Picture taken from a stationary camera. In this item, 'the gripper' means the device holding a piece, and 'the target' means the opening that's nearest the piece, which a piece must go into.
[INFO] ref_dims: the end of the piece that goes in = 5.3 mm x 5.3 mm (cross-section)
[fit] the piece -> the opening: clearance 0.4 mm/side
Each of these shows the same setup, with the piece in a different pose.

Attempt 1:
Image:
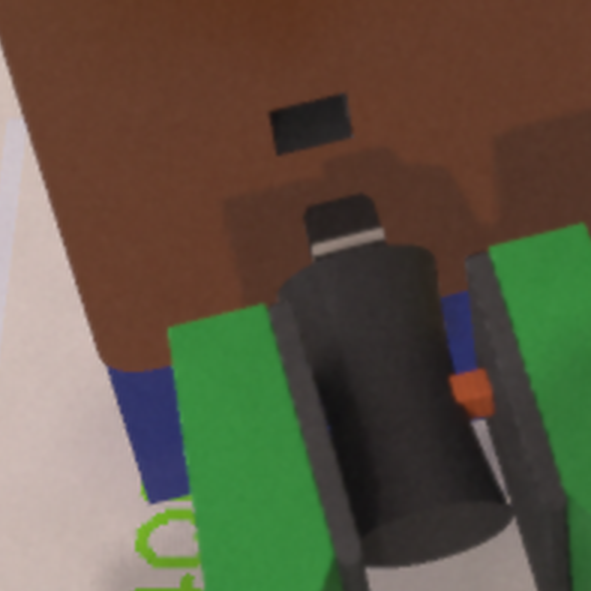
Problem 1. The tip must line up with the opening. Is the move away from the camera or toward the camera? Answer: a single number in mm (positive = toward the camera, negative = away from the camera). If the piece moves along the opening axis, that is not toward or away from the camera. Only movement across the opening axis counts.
0.0
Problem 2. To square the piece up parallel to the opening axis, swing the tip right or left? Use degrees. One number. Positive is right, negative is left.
0
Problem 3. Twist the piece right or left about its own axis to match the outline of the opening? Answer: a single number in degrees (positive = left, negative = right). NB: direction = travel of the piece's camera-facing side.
0
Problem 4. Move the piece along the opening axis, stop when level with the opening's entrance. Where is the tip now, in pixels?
(311, 124)
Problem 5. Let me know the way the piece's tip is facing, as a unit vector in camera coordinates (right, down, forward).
[-0.27, -0.87, 0.42]

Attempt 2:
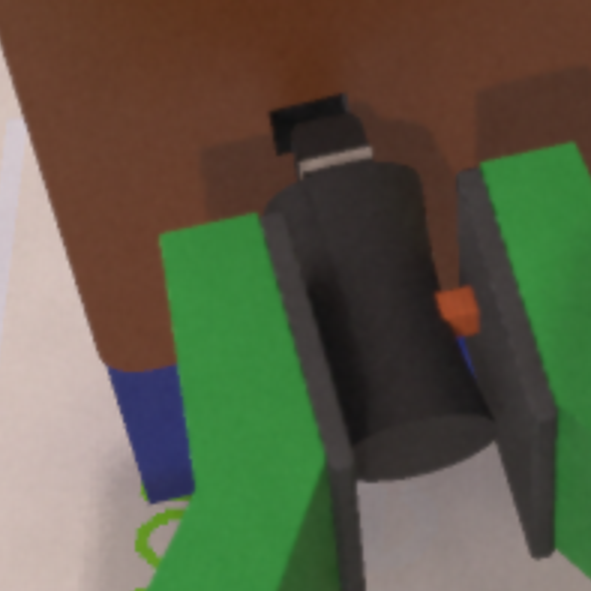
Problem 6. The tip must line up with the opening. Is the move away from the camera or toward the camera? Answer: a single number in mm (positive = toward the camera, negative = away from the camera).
-1.3
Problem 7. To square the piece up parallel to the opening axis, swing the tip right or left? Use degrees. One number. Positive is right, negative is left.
0
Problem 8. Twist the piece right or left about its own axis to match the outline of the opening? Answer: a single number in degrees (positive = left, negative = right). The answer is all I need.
3
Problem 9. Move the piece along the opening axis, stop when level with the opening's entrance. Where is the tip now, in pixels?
(317, 112)
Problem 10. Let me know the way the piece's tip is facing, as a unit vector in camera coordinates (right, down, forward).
[-0.27, -0.87, 0.42]

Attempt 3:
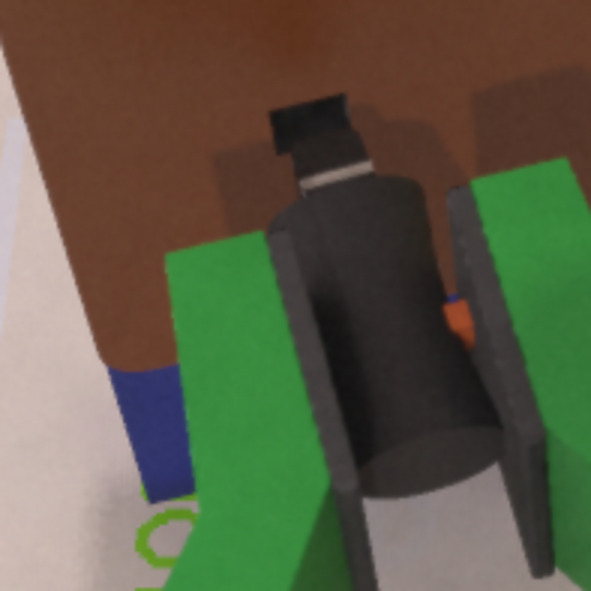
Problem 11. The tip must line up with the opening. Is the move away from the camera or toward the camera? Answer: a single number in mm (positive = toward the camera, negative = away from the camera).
-3.0
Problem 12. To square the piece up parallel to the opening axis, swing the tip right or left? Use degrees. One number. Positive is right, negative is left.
2
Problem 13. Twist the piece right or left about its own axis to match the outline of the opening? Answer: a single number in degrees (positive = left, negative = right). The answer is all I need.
0
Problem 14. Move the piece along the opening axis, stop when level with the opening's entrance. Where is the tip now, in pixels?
(309, 100)
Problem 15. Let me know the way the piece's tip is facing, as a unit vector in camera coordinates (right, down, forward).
[-0.31, -0.85, 0.42]

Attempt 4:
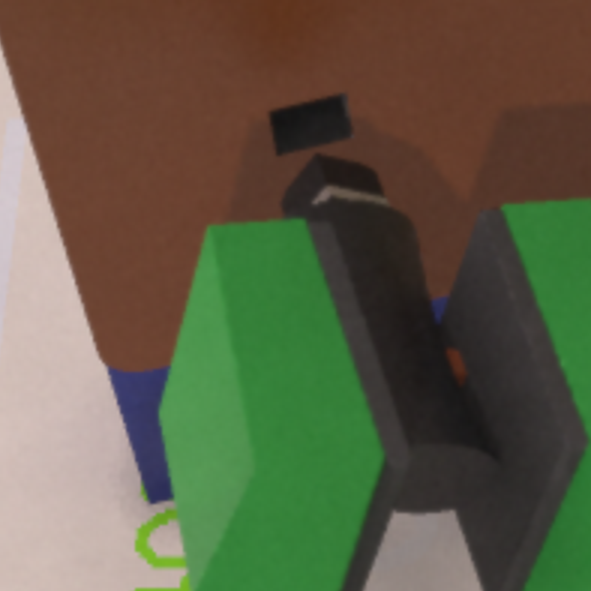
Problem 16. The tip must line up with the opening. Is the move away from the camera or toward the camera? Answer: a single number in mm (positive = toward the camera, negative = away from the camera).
-2.0
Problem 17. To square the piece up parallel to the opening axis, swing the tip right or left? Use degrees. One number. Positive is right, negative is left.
2
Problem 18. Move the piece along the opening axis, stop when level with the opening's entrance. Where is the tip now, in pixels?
(304, 110)
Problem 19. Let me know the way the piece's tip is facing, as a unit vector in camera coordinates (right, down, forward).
[-0.30, -0.83, 0.47]

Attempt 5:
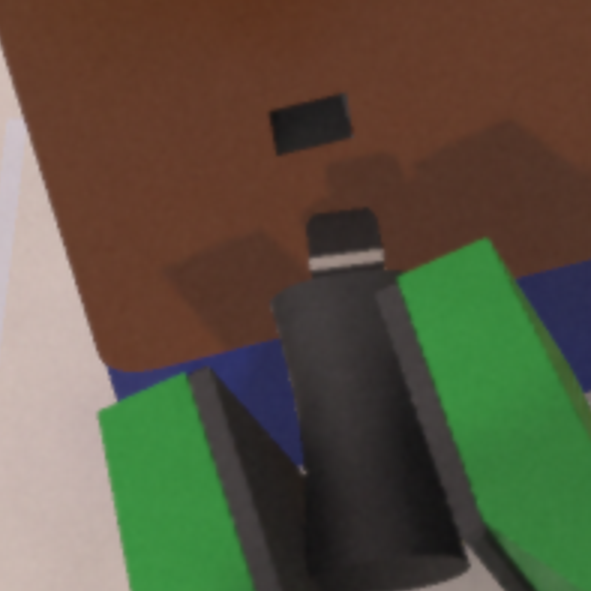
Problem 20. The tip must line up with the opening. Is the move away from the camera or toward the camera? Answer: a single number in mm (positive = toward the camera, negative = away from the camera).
-0.3
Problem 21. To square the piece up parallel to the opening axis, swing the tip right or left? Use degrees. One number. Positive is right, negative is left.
-8
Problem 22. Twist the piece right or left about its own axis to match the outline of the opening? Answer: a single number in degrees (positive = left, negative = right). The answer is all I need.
-1
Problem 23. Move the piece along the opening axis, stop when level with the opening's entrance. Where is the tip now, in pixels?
(312, 121)
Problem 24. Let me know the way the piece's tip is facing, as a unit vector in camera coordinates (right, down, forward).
[-0.14, -0.95, 0.29]

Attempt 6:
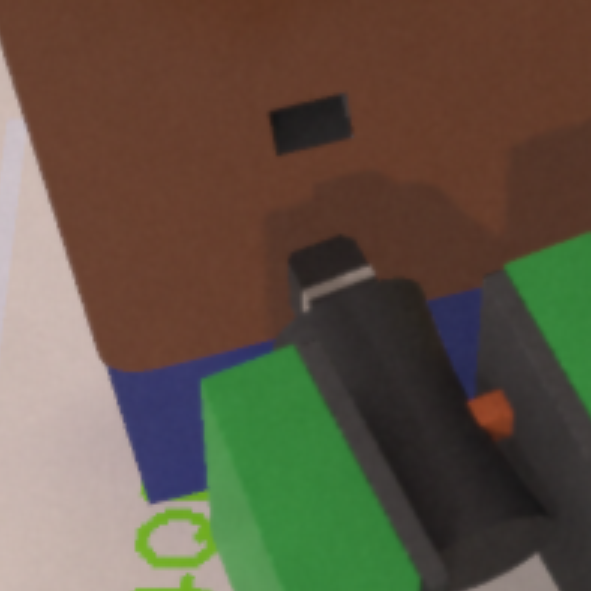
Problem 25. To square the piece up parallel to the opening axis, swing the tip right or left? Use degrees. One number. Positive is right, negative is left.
11
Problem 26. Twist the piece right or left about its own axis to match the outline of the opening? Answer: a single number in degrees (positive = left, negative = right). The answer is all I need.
6
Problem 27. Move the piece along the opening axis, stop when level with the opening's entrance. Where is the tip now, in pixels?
(278, 132)
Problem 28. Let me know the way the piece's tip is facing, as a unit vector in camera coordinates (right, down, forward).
[-0.45, -0.80, 0.39]

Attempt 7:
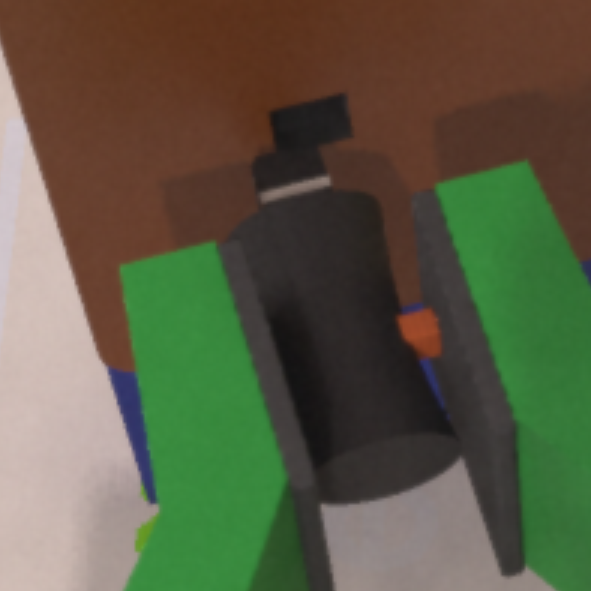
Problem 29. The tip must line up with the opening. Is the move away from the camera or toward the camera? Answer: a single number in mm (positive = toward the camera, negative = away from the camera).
1.7
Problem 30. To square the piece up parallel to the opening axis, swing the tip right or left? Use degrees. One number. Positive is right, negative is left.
2
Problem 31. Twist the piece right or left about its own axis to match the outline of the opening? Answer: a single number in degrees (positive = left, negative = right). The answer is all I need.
1
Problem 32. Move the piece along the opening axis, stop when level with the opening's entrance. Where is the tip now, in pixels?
(279, 147)
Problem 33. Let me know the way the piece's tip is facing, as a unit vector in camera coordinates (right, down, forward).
[-0.30, -0.85, 0.44]

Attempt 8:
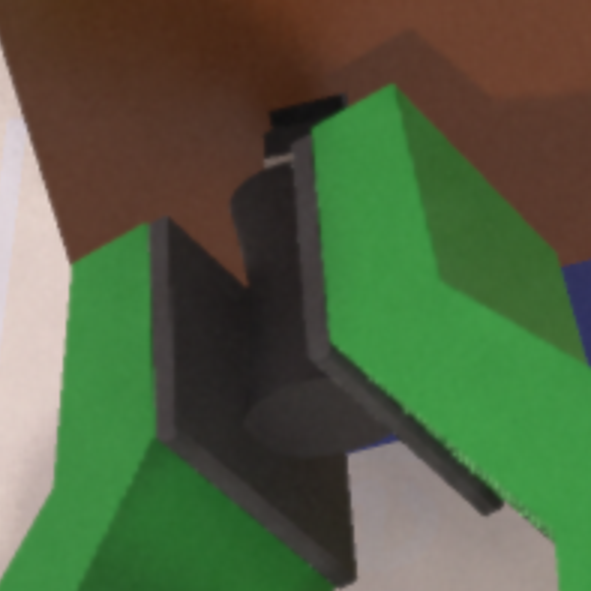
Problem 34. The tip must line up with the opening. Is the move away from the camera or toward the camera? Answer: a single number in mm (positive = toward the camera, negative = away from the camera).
0.8
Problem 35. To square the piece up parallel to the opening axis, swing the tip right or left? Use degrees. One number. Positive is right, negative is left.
-8
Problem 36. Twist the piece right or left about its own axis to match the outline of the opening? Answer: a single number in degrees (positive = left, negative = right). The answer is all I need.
-5
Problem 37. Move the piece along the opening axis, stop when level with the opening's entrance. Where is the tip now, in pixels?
(302, 133)
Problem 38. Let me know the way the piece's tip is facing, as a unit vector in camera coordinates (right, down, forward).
[-0.11, -0.78, 0.61]
